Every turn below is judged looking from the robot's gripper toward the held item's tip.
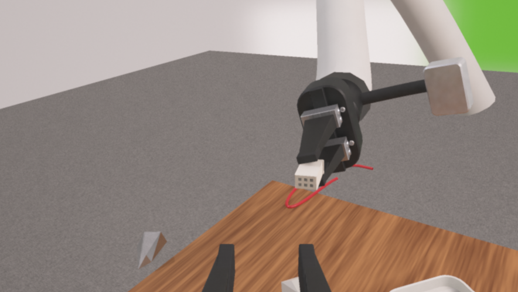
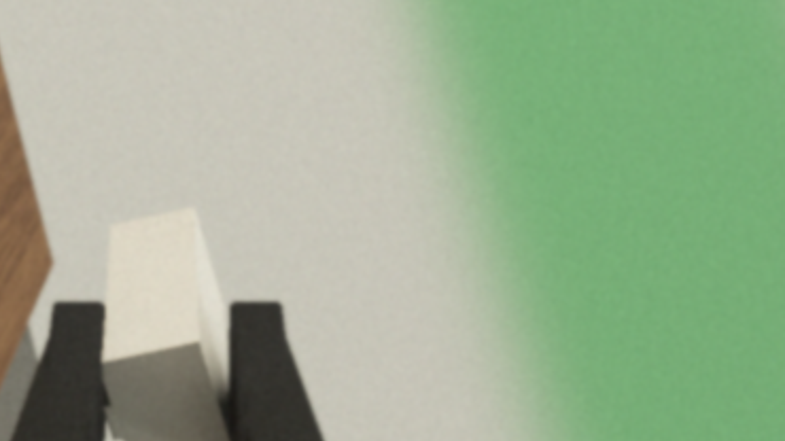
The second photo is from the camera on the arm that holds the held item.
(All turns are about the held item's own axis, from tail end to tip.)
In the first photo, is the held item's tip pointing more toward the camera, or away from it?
Toward
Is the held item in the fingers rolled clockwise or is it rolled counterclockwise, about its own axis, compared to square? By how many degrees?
Counterclockwise, 14.5°
